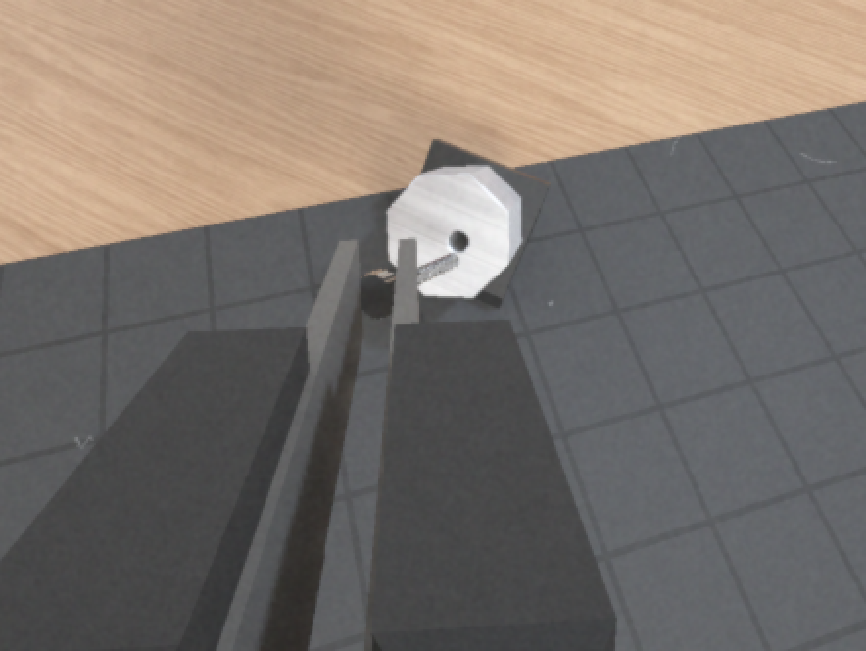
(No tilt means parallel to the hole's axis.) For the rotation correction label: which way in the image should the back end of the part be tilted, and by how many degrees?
Right, 17°

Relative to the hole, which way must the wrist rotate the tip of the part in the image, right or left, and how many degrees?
Left, 17 degrees

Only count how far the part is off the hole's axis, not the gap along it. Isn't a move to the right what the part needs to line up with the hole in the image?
No

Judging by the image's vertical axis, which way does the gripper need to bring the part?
Up
